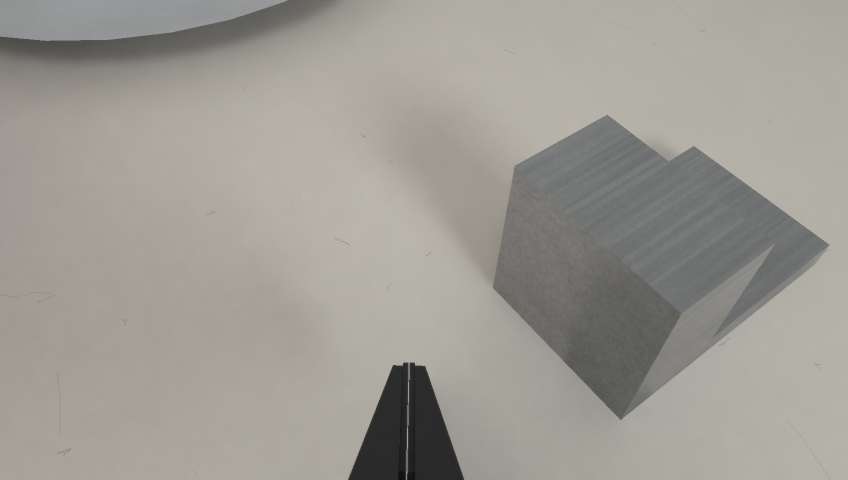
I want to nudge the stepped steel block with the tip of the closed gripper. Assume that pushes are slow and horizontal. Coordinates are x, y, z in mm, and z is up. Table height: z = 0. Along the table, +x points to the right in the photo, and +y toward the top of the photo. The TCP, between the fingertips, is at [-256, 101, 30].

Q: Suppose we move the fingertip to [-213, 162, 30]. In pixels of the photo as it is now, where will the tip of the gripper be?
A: [573, 184]

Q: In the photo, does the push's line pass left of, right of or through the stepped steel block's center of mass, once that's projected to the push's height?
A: Left of it

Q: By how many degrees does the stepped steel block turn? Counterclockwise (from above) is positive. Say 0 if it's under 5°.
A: -32

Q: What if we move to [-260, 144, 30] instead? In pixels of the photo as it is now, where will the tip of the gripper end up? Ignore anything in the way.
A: [393, 234]
